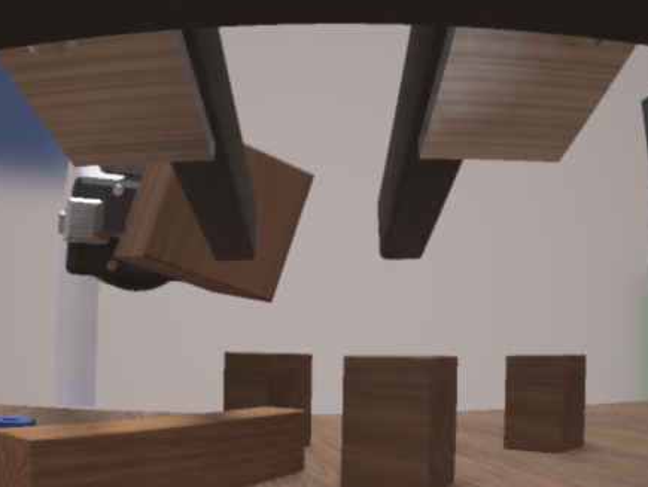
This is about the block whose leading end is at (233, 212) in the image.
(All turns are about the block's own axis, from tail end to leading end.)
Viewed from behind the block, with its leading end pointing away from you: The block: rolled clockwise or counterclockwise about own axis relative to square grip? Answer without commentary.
counterclockwise
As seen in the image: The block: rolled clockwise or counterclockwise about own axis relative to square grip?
clockwise
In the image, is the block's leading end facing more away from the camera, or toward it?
toward
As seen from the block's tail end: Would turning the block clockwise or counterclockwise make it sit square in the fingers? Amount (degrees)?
15° clockwise
